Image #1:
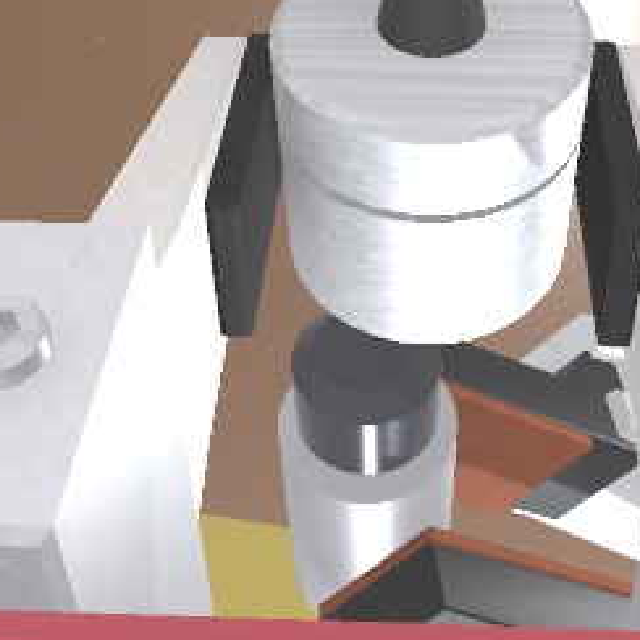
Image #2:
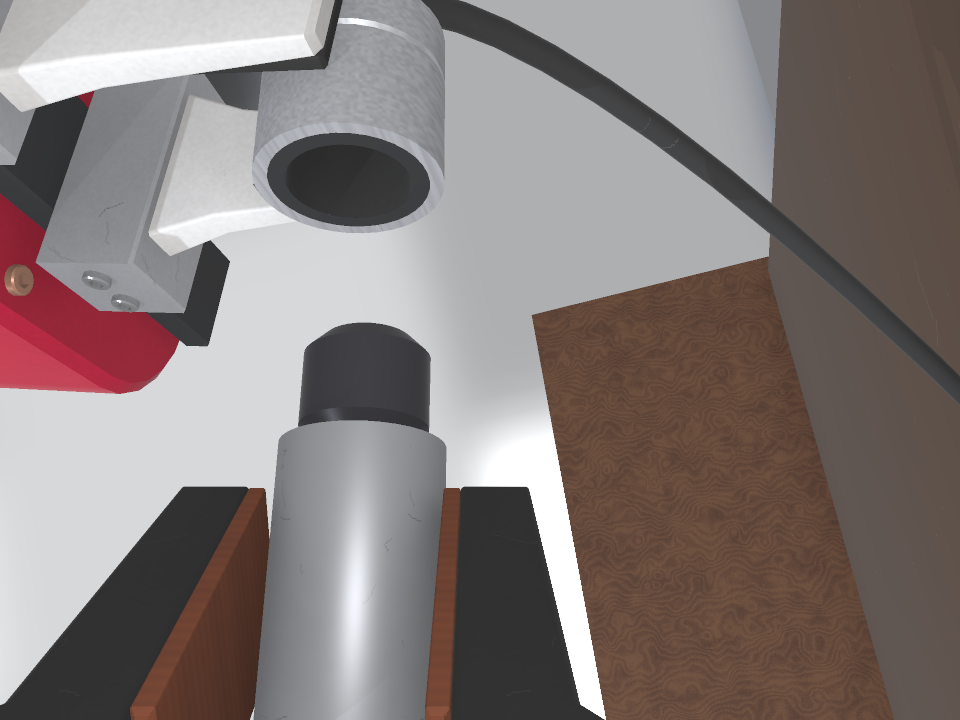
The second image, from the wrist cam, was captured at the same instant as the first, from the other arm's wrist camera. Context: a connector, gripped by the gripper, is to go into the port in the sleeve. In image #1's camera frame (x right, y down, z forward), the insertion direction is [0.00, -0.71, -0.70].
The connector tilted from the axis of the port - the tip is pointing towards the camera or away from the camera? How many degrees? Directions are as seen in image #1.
1° away
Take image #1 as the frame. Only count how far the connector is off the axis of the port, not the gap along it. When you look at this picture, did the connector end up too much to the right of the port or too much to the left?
left
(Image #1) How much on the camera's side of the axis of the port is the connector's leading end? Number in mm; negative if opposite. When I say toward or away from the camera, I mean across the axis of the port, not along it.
-2
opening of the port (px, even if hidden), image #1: [426, 231]
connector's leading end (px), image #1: [365, 346]
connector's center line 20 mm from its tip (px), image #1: [368, 450]
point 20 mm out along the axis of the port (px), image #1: [424, 360]
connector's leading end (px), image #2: [368, 341]
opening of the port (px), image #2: [349, 183]
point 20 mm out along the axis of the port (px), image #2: [341, 322]
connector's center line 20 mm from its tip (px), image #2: [360, 496]
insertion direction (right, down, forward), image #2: [-0.01, -0.92, 0.40]
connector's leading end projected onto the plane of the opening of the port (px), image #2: [374, 207]
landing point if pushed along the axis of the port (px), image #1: [360, 217]
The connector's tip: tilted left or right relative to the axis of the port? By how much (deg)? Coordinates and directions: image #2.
1° right
